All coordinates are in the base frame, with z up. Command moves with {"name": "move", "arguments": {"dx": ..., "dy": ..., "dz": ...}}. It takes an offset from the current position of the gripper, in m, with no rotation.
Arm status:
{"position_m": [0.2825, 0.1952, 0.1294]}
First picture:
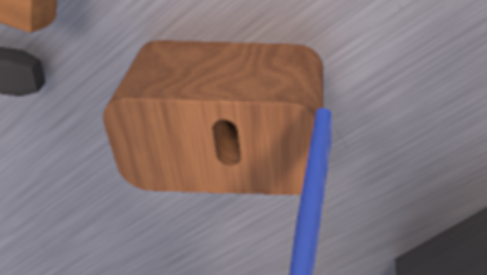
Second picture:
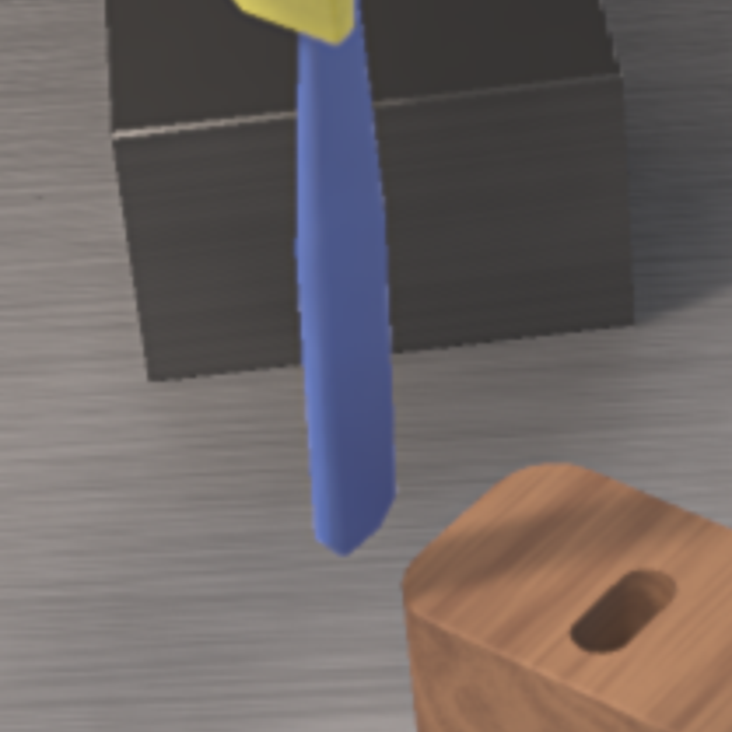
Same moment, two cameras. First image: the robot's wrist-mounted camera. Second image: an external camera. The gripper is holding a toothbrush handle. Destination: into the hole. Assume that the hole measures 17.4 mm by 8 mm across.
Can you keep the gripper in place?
{"name": "move", "arguments": {"dx": 0.0000, "dy": 0.0000, "dz": 0.0000}}
